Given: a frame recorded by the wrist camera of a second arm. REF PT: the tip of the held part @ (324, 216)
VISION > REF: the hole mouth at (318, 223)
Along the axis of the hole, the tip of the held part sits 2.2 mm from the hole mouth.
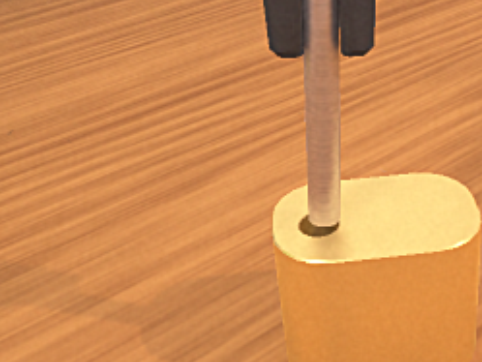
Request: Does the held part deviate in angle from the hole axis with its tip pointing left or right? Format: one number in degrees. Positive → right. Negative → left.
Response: -3
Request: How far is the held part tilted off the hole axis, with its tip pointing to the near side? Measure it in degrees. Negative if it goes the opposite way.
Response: -1
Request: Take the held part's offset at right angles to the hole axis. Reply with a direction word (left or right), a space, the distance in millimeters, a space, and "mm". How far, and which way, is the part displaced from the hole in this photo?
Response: right 1.3 mm
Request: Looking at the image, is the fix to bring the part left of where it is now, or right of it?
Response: The fix is to bring it left.
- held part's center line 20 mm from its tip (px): (323, 133)
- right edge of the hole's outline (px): (338, 221)
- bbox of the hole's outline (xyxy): [298, 211, 338, 236]
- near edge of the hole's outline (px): (319, 236)
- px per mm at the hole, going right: 4.9
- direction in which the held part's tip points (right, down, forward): [-0.02, 0.86, 0.51]
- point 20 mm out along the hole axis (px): (311, 140)
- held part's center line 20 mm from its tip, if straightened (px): (317, 132)
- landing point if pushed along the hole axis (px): (325, 225)
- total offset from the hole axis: 1.5 mm
